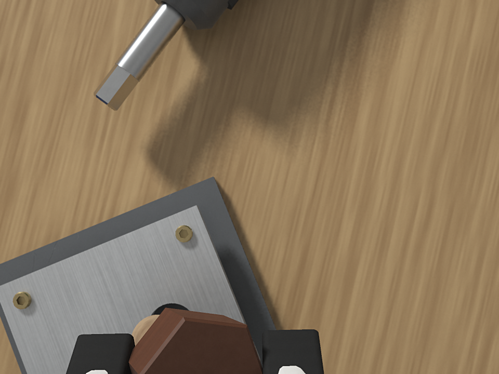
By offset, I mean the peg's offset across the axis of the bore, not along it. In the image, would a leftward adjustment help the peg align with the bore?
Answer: No
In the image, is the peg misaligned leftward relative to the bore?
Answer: Yes
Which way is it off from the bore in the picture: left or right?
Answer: Left
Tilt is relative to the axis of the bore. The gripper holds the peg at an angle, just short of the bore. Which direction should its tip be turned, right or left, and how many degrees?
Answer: Right, 21 degrees
